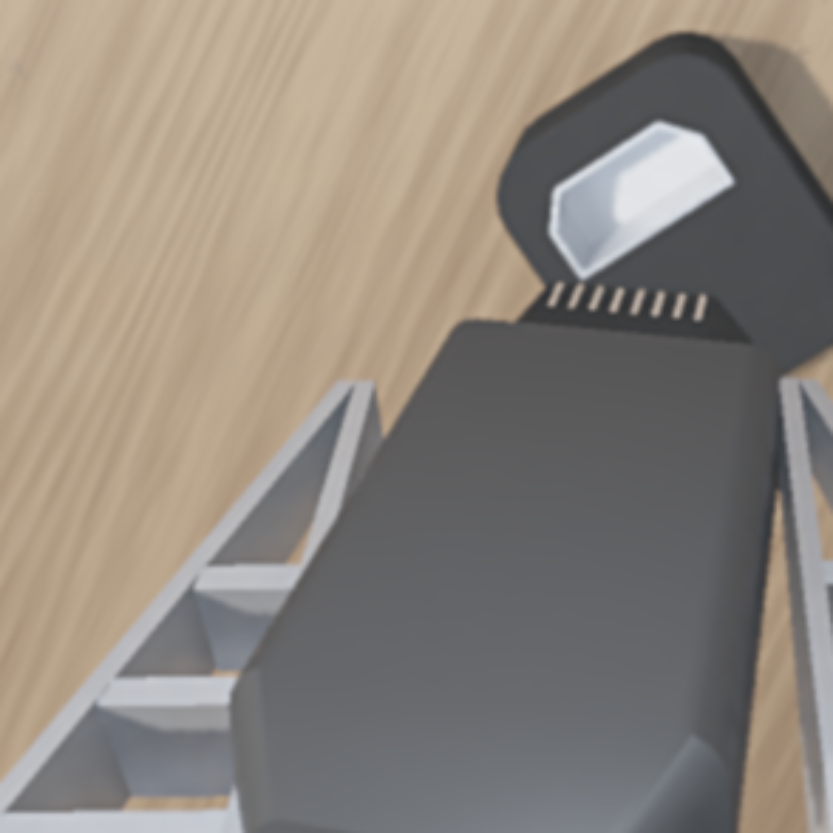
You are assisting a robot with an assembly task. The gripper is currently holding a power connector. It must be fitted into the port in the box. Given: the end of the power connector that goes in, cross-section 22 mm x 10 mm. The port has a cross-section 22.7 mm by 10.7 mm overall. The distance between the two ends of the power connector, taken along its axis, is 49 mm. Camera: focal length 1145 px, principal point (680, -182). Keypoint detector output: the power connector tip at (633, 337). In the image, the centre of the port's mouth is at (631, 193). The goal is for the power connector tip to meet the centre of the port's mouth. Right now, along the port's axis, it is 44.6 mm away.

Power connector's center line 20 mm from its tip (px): (577, 497)
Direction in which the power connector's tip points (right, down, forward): [0.17, -0.16, 0.97]
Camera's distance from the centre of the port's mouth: 15.8 cm
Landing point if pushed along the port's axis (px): (656, 161)

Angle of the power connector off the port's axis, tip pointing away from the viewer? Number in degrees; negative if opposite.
-7

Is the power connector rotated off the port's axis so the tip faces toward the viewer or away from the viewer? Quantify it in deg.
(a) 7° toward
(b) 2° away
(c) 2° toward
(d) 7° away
a

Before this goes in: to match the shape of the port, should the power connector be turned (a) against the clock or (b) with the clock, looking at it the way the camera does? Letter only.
a

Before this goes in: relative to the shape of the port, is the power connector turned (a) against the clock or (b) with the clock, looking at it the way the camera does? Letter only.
b

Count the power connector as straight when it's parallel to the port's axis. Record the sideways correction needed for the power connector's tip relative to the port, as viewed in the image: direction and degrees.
Left, 7°

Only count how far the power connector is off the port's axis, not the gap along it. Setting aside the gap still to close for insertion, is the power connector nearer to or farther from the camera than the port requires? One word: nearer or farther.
nearer

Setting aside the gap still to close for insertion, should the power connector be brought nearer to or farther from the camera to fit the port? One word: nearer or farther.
farther

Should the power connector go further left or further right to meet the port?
left

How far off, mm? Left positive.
-3 mm
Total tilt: 10°
